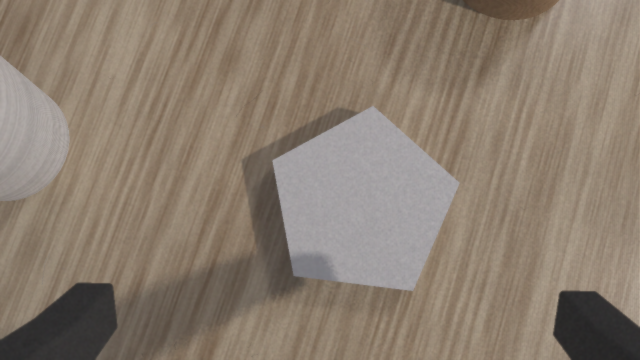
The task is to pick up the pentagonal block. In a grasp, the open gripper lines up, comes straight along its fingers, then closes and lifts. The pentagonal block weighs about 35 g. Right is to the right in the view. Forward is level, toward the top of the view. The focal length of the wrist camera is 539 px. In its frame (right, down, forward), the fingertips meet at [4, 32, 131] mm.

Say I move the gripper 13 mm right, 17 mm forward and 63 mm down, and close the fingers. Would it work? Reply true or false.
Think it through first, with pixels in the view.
Open fingertips: [218, 245] and [513, 249]
Their height above the table: 9 mm
Way in: clear.
The fingers overlap it by 7 mm from their tips.
Width at the pads: 53 mm
Once gripped, the pads press on it about 20° from head-on.
Weight: about 35 g
Center of mass: [361, 203]
The pads can hold that.
Answer: true
